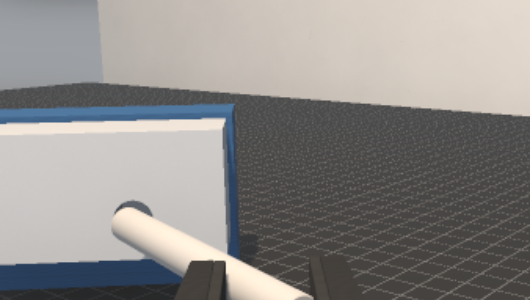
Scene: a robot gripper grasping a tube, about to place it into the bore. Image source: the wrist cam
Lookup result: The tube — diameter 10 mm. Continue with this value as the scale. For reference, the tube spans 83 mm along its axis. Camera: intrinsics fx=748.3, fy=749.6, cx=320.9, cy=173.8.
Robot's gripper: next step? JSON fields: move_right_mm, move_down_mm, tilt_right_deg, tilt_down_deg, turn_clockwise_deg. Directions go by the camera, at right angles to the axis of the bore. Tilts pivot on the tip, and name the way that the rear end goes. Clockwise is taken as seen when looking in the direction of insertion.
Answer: {"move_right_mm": 0.2, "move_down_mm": 1.1, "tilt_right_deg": -34, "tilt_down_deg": -1, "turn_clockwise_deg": 0}
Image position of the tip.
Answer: (127,224)
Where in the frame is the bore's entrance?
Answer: (133,219)
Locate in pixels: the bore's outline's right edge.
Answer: (153,219)
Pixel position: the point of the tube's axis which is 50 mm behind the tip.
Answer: (217,273)
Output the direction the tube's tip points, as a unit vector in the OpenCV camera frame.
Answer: [-0.62, -0.18, 0.76]
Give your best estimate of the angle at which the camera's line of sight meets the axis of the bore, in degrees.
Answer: 18°
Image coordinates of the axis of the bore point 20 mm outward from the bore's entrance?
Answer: (121,239)
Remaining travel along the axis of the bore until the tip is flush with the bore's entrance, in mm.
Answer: 9.1 mm
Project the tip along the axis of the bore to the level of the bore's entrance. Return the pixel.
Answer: (132,215)
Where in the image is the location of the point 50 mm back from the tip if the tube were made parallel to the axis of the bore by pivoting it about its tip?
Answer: (88,285)
